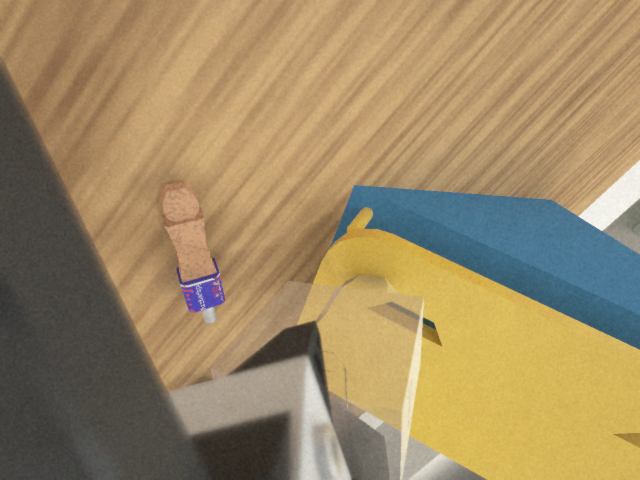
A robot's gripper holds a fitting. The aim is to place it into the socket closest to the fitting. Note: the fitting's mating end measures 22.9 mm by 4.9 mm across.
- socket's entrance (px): (408, 319)
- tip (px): (371, 279)
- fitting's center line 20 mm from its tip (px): (357, 310)
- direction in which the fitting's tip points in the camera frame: [0.33, -0.37, 0.87]
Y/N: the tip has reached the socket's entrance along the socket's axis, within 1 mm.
yes
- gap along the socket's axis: 0.3 mm
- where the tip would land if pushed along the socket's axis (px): (372, 278)
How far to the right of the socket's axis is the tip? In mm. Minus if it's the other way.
-15.9
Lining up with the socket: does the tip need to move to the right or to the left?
right
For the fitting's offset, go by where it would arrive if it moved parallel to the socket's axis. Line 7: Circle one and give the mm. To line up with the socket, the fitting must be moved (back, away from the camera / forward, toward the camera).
Back, away from the camera, 10.2 mm
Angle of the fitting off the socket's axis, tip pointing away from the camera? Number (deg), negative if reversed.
3
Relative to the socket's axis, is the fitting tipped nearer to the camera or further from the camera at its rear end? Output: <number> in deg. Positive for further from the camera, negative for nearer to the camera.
-3
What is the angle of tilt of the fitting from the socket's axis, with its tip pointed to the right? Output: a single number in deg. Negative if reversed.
-1
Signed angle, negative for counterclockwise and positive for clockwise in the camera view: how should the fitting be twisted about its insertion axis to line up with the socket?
23°
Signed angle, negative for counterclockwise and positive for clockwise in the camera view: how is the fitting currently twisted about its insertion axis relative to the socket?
-23°
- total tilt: 3°
